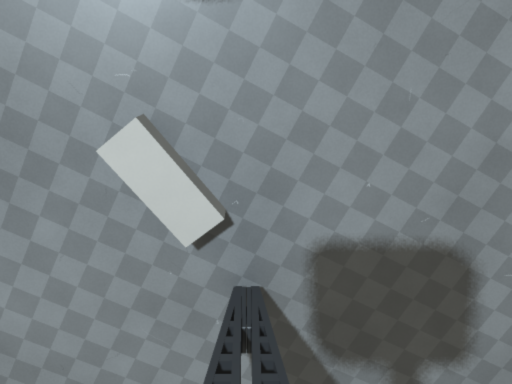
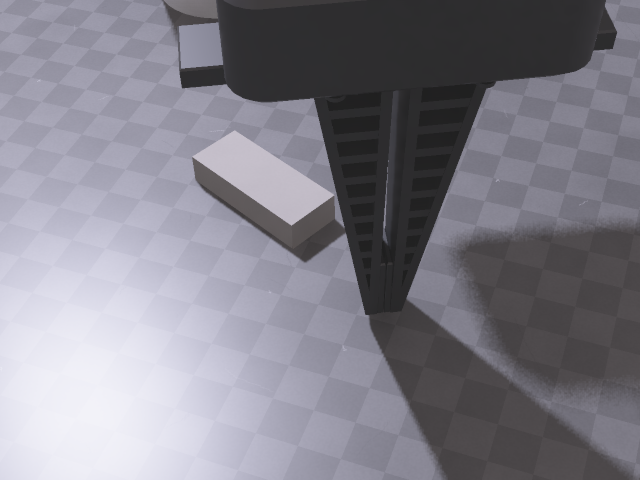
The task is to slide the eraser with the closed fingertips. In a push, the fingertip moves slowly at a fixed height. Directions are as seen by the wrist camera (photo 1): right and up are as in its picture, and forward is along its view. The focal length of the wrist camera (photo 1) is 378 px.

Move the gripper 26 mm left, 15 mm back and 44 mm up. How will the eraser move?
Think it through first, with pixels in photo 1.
The push goes from (246, 298) to (182, 203).
In photo 1, it goes mostly up.
The center of mass is at (165, 182).
The push's line passes through the center of mass.
Pushing up, through the center of mass, slides it with almost no turn.
Answer: It slides along with almost no turn.
